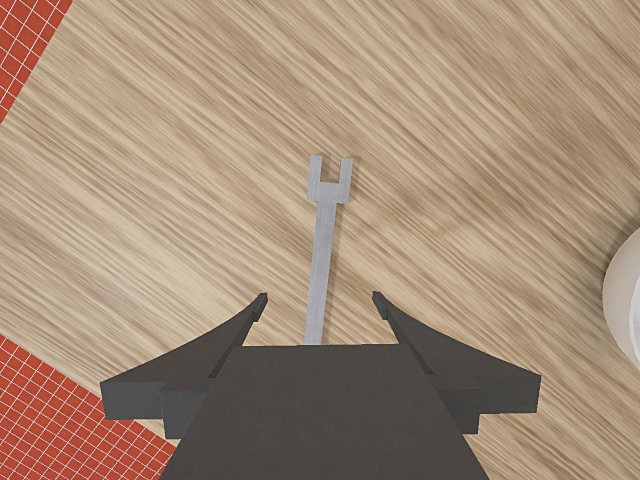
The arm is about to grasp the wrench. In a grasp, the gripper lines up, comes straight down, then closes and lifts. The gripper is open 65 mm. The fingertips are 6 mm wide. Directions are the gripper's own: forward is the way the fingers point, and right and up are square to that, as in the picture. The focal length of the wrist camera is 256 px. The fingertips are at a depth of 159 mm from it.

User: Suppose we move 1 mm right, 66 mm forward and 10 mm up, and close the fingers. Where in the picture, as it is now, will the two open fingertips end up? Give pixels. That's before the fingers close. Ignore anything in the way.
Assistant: (282, 257) and (357, 256)

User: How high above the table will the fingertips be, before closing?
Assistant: 10 mm

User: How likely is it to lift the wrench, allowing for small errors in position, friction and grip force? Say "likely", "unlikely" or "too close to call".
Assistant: too close to call
